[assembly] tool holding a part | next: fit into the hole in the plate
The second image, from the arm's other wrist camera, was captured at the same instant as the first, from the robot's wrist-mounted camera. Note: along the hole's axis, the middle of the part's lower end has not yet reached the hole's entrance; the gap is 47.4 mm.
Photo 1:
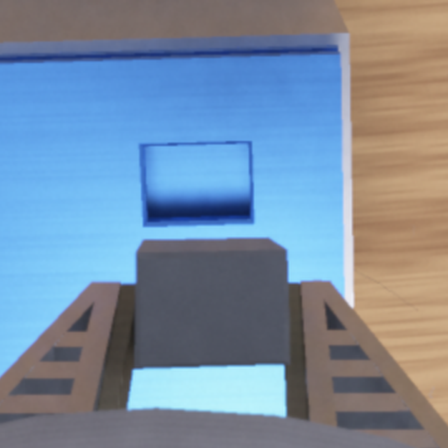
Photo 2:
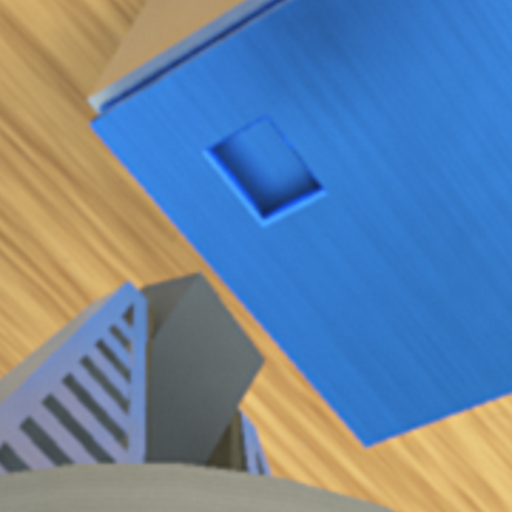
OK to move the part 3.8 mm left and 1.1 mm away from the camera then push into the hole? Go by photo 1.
Not yet. Swing the part's rear end 18.2° away from the camera, pivoting on its tip. Then make that move, and push it straight in.
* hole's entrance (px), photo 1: [197, 184]
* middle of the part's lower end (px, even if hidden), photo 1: [206, 284]
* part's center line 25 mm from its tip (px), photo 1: [211, 304]
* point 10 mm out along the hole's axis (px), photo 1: [194, 202]
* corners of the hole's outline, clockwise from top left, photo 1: [142, 147], [248, 144], [250, 220], [146, 223]
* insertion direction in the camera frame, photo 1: [-0.01, -0.17, 0.99]
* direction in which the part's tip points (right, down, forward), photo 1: [-0.08, 0.14, 0.99]
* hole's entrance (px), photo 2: [264, 172]
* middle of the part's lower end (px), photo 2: [205, 319]
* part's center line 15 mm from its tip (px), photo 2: [157, 391]
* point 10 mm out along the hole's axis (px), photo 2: [257, 201]
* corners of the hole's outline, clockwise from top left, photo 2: [206, 152], [266, 119], [323, 192], [263, 222]
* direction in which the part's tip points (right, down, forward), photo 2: [0.45, -0.54, 0.71]
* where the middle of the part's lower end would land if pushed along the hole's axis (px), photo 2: [251, 159]
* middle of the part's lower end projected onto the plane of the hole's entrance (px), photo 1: [218, 181]
